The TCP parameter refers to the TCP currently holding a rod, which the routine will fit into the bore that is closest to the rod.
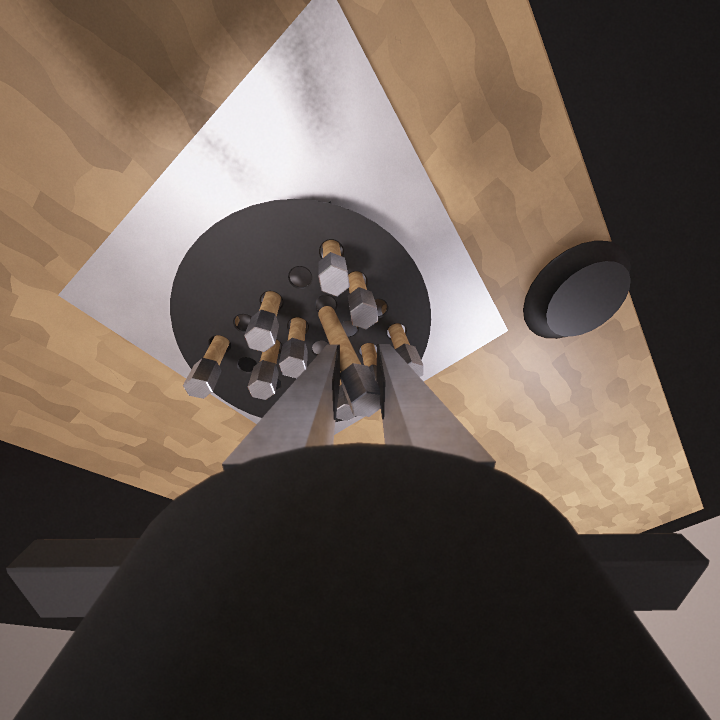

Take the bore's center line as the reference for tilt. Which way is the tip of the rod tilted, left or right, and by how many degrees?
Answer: Left, 11 degrees
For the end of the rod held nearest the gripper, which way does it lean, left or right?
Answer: right
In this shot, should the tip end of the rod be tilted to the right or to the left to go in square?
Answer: It should be tilted to the right.
